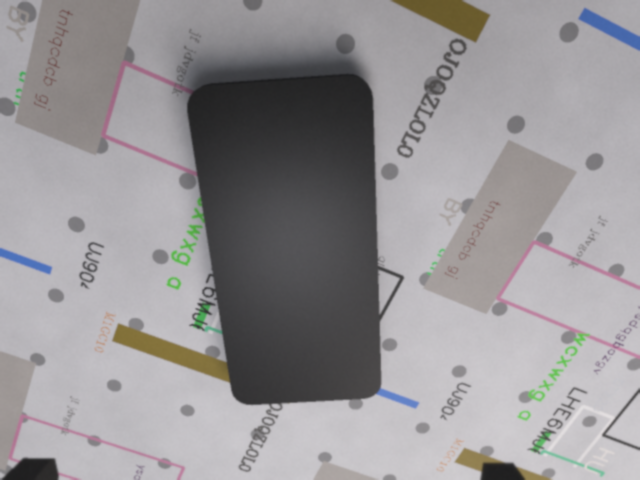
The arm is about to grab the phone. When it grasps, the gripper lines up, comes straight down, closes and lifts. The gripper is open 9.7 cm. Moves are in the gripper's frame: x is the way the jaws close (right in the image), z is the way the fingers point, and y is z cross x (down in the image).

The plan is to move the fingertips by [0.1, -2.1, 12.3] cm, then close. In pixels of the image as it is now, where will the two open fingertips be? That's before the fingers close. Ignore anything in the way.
[182, 207] and [408, 210]

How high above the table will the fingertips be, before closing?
0.5 cm

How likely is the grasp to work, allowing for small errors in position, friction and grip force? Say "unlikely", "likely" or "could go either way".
likely
